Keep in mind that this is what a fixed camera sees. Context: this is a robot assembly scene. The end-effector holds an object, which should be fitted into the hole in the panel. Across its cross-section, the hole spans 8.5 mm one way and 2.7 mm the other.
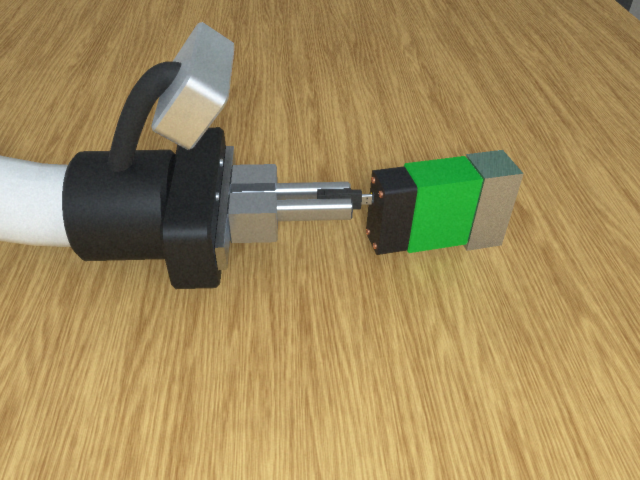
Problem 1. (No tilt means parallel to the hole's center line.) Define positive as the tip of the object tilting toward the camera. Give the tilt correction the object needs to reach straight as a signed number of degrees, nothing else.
-9
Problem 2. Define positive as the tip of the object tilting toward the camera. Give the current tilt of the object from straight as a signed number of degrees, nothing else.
9
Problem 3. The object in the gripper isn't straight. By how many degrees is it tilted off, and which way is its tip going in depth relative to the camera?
9°, tip toward the camera
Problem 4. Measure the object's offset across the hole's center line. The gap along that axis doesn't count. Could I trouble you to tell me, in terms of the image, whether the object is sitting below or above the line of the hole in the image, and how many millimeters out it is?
Below, 1.1 mm
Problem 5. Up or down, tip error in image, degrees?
Down 6°
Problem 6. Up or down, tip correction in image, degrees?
Up 6°
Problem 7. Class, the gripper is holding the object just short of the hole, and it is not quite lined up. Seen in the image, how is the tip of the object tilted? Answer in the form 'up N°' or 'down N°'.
down 6°
